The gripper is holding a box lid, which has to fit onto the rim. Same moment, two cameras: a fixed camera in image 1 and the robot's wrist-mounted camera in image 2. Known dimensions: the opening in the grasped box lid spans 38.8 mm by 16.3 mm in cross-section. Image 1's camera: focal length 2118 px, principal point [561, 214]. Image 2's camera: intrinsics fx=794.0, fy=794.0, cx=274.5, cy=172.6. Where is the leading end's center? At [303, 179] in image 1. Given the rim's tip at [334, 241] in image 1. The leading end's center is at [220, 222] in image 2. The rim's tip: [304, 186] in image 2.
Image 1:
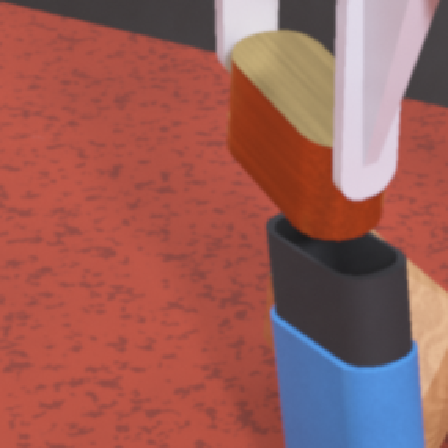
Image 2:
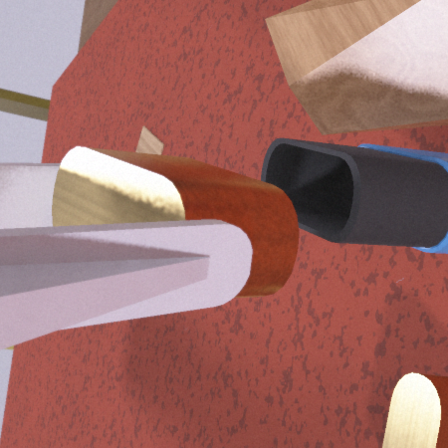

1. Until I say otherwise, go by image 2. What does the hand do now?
Swing the box lid's rear end 15° away from the camera, pivoting on its leading end. Move the box lid 8 mm up in the image and 1 mm away from the camera. Then push it straight on.

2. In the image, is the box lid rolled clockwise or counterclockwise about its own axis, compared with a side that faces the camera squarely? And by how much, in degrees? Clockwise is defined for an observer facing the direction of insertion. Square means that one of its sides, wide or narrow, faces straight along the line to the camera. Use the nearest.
Clockwise, 13°

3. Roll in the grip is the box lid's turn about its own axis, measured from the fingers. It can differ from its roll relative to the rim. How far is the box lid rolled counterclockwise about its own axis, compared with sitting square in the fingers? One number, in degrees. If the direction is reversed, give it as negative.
-1

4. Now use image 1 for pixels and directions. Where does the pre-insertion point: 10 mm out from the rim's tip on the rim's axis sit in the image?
[330, 197]

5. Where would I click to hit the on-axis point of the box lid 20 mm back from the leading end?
[310, 94]

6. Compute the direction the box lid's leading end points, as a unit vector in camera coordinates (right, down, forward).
[-0.14, 0.79, 0.60]

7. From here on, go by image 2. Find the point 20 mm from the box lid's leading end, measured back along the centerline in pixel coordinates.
[120, 218]

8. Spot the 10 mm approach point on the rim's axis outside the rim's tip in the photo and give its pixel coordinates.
[256, 182]

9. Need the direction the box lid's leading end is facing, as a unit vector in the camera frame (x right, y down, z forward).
[0.74, 0.07, 0.67]

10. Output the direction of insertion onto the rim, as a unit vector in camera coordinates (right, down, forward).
[0.89, 0.08, 0.45]

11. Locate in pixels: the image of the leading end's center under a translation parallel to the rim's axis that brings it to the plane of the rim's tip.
[305, 227]

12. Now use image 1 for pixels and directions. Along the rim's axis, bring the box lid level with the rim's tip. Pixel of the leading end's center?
[310, 256]
